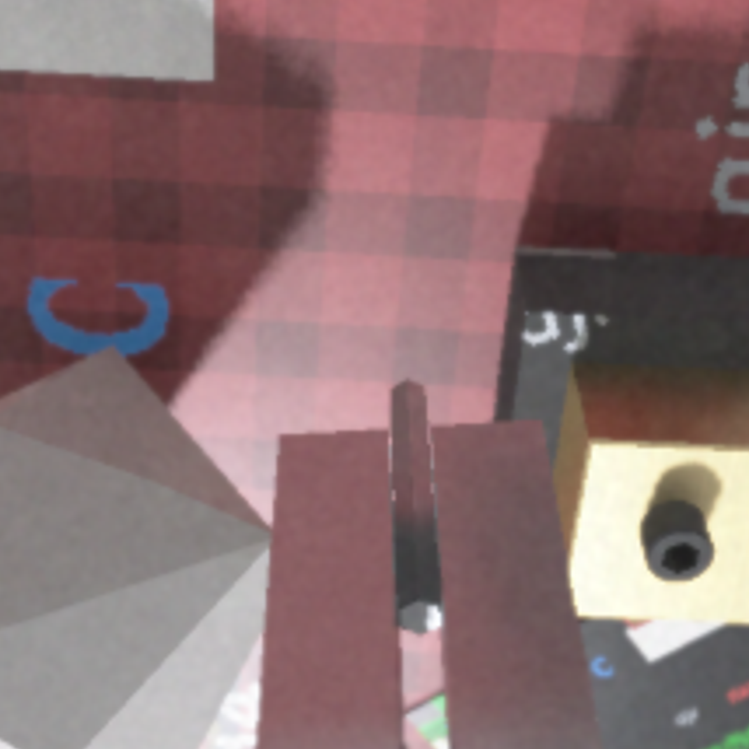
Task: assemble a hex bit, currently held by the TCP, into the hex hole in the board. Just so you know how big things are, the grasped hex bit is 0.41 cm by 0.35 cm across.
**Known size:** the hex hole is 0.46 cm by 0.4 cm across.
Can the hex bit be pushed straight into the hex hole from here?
Not yet. Roll the hex bit 7.0° clockwise, as seen from its back end. Move the hex bit 24.8 mm right and 32.7 mm farther from the camera. Then slide it straight in.
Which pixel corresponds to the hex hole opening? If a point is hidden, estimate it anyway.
(680, 558)
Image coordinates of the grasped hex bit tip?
(407, 395)
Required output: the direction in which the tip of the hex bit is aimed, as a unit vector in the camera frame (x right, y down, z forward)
[0.02, -0.60, 0.80]
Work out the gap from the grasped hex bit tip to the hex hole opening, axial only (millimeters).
8.5
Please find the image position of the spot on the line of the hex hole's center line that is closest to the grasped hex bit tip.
(694, 604)
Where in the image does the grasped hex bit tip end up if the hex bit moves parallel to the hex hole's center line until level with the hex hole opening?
(405, 353)
